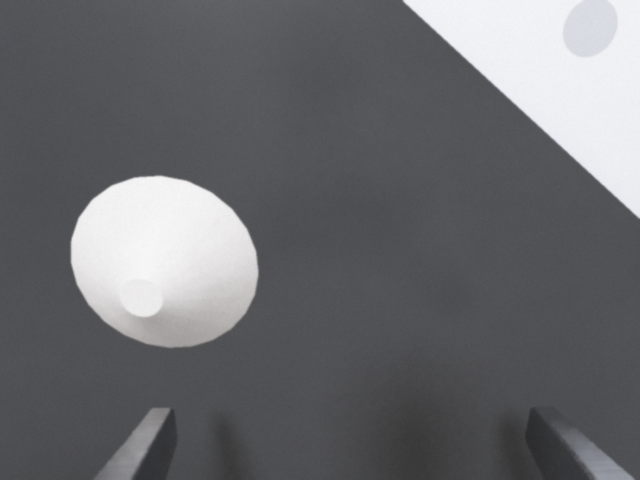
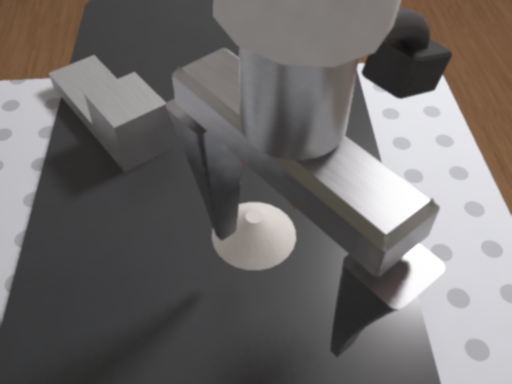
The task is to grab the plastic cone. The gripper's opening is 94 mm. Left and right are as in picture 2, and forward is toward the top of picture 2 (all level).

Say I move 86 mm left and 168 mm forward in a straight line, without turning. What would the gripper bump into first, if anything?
The stepped steel block
